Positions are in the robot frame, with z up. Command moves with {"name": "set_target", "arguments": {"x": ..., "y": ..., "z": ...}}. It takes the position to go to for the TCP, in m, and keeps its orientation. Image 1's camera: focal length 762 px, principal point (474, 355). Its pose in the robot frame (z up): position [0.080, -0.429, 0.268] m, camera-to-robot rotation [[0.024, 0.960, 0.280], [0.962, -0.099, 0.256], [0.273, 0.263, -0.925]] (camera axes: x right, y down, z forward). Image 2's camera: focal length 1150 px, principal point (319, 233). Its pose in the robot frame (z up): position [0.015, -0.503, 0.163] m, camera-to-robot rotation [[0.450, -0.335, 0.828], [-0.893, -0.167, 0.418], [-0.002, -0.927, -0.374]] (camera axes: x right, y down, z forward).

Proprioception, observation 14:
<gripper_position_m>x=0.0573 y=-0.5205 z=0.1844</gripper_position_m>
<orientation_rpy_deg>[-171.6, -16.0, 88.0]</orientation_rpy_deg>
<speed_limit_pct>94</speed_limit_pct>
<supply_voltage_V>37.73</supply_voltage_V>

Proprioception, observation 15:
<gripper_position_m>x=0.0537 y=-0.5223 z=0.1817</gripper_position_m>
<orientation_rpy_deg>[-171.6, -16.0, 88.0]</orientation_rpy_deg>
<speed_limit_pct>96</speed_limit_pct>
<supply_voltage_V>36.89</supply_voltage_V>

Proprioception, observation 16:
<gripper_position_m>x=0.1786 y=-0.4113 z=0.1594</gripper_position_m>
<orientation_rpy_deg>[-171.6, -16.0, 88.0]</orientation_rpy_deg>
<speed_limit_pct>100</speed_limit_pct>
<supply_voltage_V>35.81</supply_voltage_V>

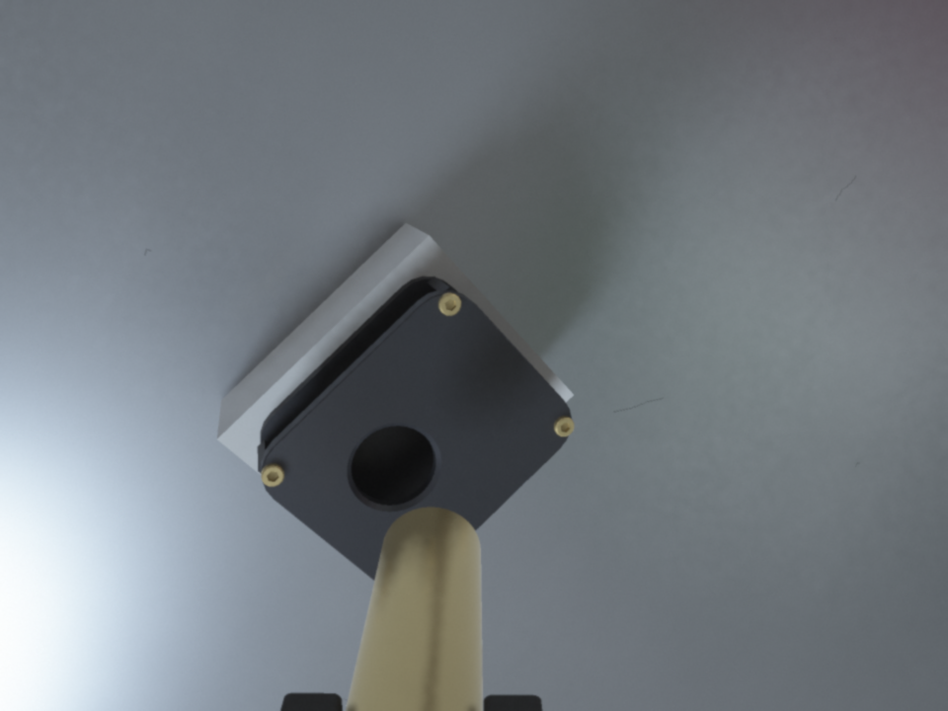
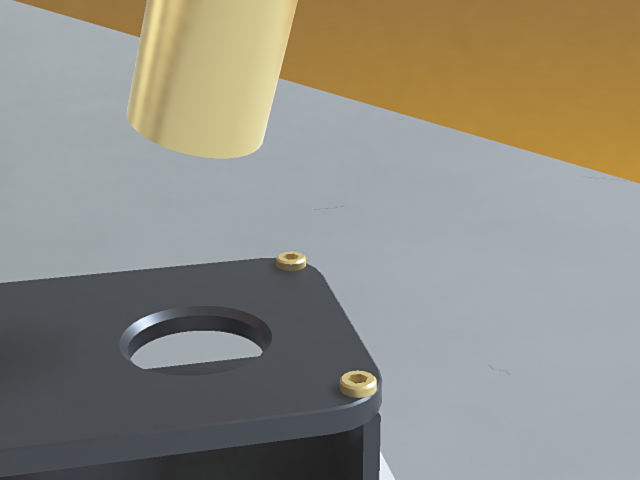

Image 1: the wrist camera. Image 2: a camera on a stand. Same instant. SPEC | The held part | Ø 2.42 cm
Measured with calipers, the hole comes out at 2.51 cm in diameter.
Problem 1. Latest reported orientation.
[-171.6, -16.0, 88.0]
